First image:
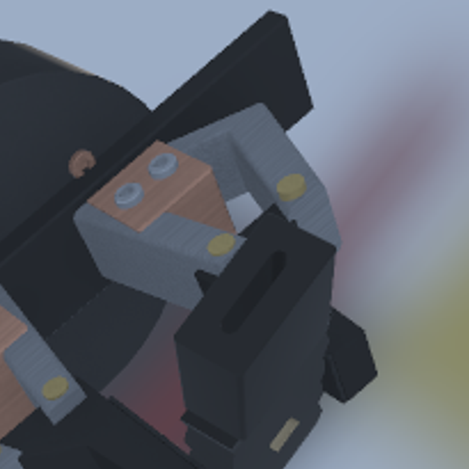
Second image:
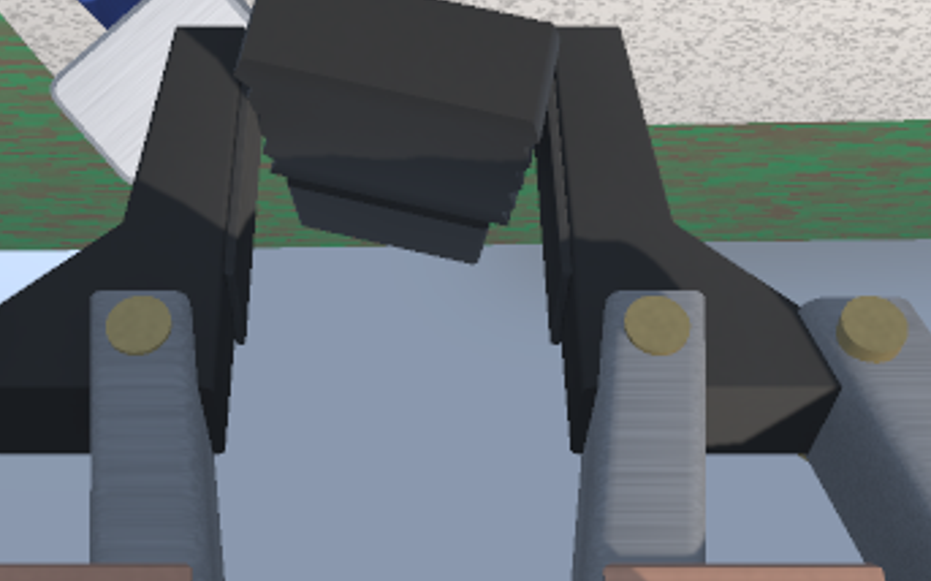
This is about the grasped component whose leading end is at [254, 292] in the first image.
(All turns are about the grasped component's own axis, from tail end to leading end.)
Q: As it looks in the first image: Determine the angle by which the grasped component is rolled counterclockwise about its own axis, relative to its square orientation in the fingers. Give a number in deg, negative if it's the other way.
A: 12.9

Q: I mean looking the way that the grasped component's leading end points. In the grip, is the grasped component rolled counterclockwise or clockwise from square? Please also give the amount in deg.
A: Clockwise, 12.9 degrees

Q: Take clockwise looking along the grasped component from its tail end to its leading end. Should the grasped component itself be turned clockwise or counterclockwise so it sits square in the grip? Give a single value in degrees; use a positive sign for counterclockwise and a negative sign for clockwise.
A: 12.9

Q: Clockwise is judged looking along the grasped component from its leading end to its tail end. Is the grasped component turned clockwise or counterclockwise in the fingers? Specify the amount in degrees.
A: Counterclockwise, 12.9 degrees
